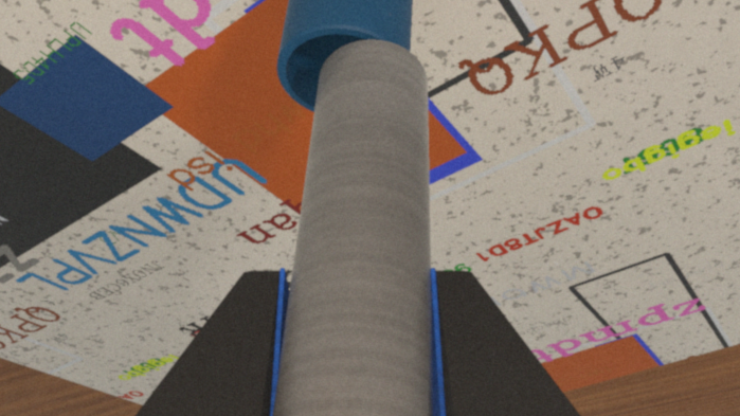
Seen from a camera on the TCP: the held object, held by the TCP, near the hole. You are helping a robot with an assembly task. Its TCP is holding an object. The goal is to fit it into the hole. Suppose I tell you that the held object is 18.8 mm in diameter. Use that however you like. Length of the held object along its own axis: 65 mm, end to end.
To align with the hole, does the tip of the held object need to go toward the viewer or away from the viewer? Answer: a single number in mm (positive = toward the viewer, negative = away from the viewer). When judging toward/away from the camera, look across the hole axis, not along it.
-1.9
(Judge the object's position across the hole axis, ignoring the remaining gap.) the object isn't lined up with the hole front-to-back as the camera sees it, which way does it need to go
back, away from the camera
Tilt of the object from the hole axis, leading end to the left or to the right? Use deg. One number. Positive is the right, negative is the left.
-1
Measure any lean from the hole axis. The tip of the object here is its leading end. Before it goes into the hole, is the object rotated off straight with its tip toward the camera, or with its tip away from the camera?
It's rotated with its tip away from the camera.
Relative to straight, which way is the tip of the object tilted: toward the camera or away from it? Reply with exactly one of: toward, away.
away
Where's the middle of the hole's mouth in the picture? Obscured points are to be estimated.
(342, 77)
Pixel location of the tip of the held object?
(373, 85)
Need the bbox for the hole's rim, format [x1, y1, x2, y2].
[285, 34, 399, 114]
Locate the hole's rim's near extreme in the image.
(345, 34)
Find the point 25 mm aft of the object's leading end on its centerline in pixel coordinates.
(366, 194)
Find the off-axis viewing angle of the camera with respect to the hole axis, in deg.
47
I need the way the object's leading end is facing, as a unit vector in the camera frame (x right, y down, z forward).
[0.05, -0.79, 0.62]
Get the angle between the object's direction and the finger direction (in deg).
7
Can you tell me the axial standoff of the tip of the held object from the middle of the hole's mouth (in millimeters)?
2.8
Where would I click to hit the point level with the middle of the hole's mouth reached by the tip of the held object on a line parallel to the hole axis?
(374, 73)
